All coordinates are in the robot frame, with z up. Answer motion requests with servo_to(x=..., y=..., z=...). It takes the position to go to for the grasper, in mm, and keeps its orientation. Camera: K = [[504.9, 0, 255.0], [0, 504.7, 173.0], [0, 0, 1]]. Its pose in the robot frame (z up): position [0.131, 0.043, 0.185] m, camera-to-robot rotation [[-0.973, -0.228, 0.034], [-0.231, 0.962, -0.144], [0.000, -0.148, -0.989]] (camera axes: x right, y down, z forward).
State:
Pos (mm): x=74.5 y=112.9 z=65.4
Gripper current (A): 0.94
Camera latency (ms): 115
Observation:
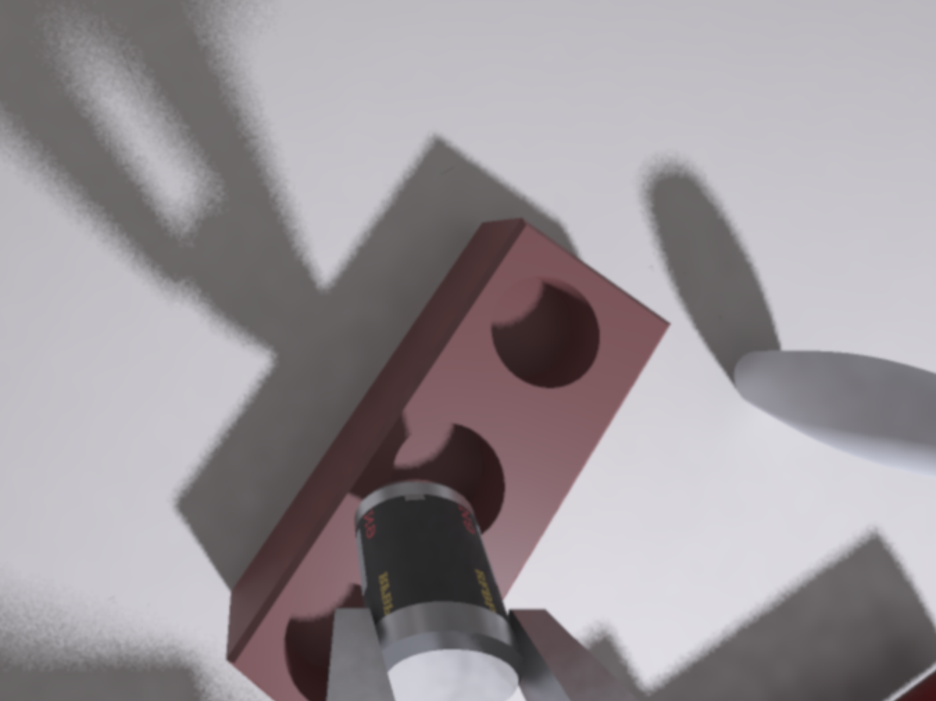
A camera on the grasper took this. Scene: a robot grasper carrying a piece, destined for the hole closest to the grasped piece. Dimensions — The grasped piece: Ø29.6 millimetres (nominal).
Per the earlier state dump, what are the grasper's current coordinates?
x=74.5 y=112.9 z=65.4
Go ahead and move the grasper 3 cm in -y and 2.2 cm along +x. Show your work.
Now at x=74.5 y=112.9 z=65.4
Move by x=22.0 y=-30.0 z=0.0
x: 74.5 + 22.0 = 96.5
y: 112.9 - 30.0 = 82.9
z: 65.4 + 0.0 = 65.4
Answer: servo_to(x=96.5, y=82.9, z=65.4)
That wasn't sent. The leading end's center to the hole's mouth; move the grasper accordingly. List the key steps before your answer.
Now at x=74.5 y=112.9 z=65.4
Move by x=-14.6 y=-4.4 z=-15.0
x: 74.5 - 14.6 = 59.9
y: 112.9 - 4.4 = 108.5
z: 65.4 - 15.0 = 50.4
Answer: servo_to(x=59.9, y=108.5, z=50.4)
